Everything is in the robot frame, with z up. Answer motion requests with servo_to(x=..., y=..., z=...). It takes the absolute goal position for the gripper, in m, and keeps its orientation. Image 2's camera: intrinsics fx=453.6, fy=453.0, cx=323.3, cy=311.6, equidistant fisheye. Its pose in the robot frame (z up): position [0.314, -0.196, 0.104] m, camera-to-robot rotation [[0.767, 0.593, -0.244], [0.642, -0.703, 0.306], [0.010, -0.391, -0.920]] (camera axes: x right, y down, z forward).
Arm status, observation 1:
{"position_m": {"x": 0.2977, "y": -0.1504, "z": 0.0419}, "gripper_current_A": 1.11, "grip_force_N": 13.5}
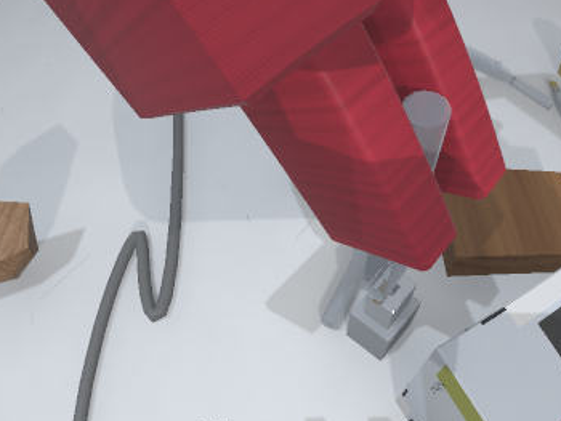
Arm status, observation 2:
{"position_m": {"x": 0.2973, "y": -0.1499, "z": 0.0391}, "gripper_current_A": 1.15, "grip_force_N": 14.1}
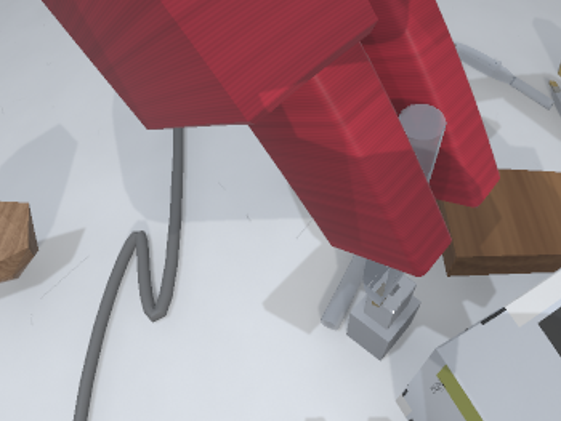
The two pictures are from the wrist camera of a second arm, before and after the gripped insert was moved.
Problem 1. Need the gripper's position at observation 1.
{"x": 0.2977, "y": -0.1504, "z": 0.0419}
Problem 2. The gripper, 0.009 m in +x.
servo_to(x=0.3063, y=-0.1499, z=0.0391)
